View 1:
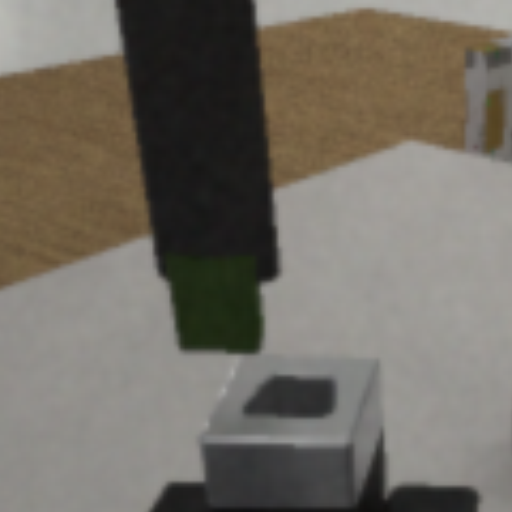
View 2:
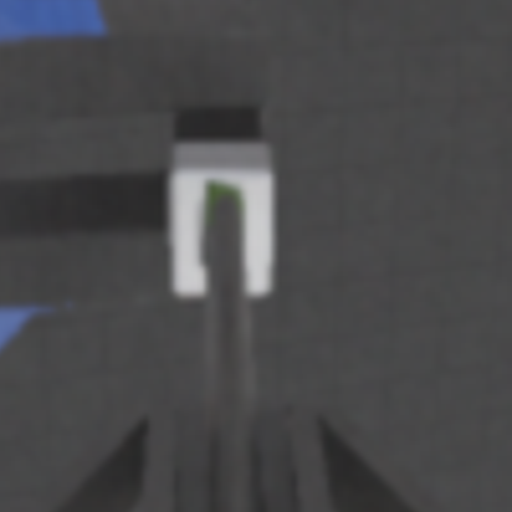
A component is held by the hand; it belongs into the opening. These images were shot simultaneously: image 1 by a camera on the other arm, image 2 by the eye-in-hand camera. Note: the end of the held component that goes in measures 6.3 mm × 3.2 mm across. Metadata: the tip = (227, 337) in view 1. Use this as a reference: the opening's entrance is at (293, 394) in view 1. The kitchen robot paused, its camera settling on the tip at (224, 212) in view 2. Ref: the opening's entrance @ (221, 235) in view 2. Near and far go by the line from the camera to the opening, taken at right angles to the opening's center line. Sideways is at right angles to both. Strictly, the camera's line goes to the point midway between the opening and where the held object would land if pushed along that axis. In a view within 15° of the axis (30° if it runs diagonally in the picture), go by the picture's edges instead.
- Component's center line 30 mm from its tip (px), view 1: (187, 12)
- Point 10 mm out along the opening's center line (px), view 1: (285, 303)
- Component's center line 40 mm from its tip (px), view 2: (232, 464)
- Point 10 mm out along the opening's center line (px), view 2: (222, 283)
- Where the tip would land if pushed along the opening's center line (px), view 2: (223, 186)
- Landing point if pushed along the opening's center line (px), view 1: (234, 391)
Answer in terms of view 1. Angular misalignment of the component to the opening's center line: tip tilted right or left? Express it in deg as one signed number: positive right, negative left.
0
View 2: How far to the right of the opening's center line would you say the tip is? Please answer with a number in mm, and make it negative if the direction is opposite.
+0.3
